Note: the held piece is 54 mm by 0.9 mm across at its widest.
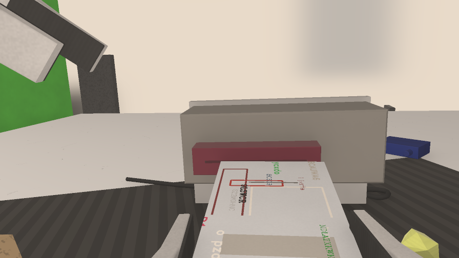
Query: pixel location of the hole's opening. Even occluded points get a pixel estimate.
(255, 161)
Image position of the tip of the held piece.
(271, 162)
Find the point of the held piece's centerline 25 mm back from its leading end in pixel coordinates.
(272, 185)
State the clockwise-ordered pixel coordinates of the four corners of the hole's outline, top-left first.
(206, 160), (306, 159), (306, 162), (206, 163)
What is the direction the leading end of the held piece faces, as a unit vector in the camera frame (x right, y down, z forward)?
[0.10, -0.34, 0.94]
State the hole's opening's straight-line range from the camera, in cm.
17.3 cm
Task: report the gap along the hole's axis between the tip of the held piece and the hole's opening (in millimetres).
1
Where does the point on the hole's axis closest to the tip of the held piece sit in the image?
(255, 161)
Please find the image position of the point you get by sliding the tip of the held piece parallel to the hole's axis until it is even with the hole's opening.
(271, 161)
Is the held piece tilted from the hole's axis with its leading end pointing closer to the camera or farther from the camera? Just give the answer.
closer
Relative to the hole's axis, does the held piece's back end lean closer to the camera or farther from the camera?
farther
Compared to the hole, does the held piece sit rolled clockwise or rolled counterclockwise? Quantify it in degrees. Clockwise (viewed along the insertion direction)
1 degree clockwise
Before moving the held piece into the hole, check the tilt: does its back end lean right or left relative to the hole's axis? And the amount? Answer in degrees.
1 degree left
